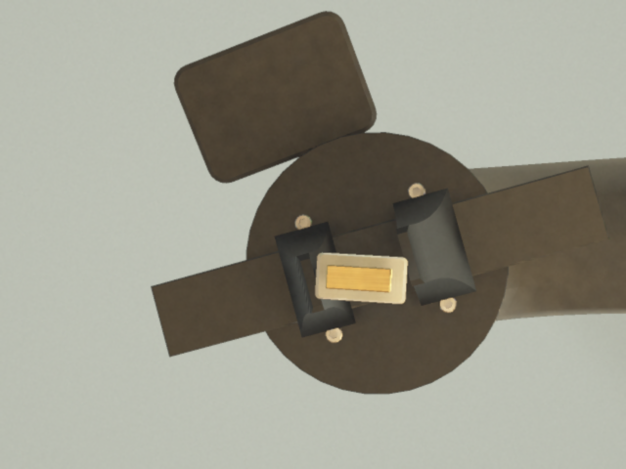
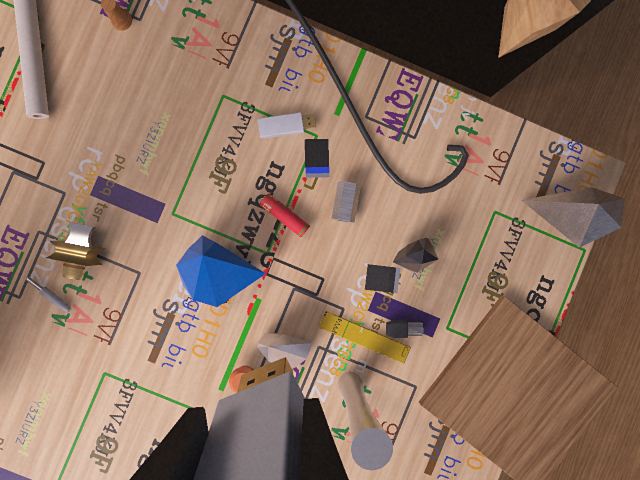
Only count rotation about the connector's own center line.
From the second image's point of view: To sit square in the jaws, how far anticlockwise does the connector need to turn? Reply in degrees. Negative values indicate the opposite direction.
-18.6
